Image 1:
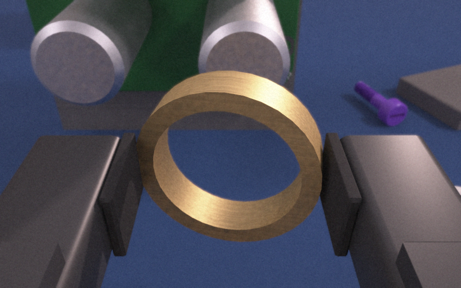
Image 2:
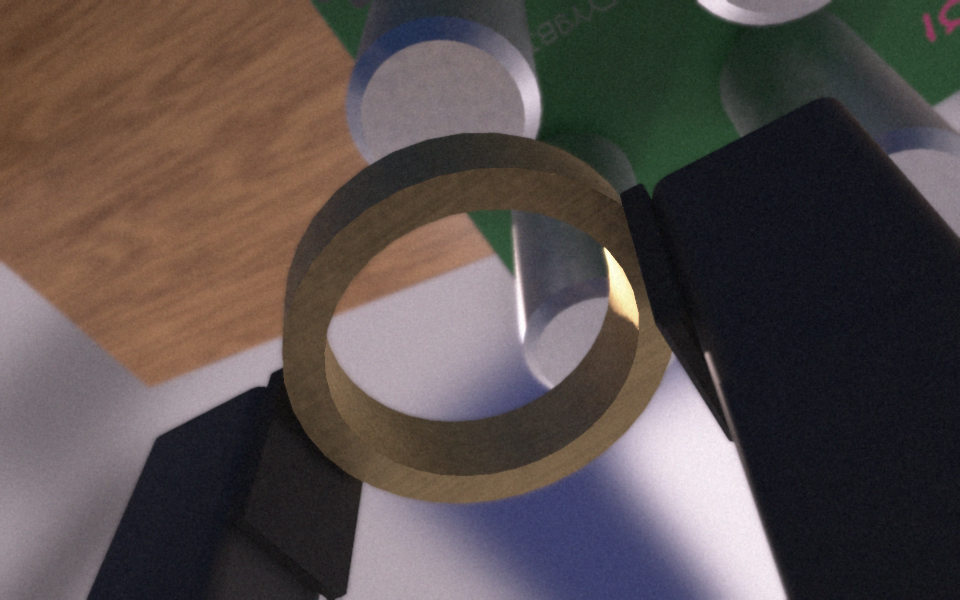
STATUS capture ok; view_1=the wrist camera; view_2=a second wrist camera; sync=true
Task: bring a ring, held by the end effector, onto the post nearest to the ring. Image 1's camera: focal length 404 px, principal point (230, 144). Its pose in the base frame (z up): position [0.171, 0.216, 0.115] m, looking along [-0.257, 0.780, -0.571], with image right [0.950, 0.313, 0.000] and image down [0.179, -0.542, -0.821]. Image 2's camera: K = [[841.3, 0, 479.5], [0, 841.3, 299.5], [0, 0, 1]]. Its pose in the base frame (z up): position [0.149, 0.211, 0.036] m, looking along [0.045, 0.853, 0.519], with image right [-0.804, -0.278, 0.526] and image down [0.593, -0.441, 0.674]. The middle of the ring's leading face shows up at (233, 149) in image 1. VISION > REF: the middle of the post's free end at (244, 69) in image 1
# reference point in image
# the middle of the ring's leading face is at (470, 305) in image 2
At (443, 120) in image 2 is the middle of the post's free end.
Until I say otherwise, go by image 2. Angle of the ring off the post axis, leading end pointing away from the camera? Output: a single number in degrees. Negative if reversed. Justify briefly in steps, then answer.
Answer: If it were straight, the ring would be seen about 38° from end-on
It's seen about 32° from end-on
Its rear end leans 38 - 32 = 6° closer to the camera, so its leading end points farther from the camera
=> 6
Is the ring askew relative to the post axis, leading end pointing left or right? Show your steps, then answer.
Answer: Leading end at (470, 305)
10 mm back along its center line: (492, 374)
If it were straight, that would be at (470, 387)
The difference has a component of 21.0 px right
At about 13.35 px/mm, that's 21.0 / 13.35 = 1.6 mm
Its rear end leans asin(1.6 / 10) = 9° that way, so its leading end points left
=> Left
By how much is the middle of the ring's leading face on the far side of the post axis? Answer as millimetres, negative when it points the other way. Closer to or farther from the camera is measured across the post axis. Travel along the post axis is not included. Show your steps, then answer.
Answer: Image 2: leading end at (470, 305), post at (443, 120)
Image 1: leading end at (233, 149), post at (244, 69)
Let g be the gap along the axis, d the offset away from image 2's camera, and s the offset to the right in image 2
s ≈ 3.1 mm
In image 2 it looks 15.2 mm out along the axis: 0.43 g + 0.9 d - 0.03 s = 15.2
In image 1 it looks 13.9 mm out along the axis: 0.41 g - 0.71 d - 0.57 s = 13.9
Solving: g = 37.0 mm, d = -0.7 mm
=> -0.7
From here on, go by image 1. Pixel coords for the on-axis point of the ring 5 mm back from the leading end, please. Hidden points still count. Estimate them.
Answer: (228, 167)
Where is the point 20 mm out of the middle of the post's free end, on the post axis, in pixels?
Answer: (247, 108)
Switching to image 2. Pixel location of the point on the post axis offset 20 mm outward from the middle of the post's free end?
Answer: (438, 206)
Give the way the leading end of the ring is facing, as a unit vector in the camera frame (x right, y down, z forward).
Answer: [-0.17, -0.50, 0.85]
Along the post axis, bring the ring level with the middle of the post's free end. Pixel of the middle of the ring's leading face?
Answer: (469, 117)
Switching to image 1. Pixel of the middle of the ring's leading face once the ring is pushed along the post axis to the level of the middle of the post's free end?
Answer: (232, 64)
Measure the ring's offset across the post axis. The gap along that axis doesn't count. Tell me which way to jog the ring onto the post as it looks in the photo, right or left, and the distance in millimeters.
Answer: Right, 2.9 millimeters
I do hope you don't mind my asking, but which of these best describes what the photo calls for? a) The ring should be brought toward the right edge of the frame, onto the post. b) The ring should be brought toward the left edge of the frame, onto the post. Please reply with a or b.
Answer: a
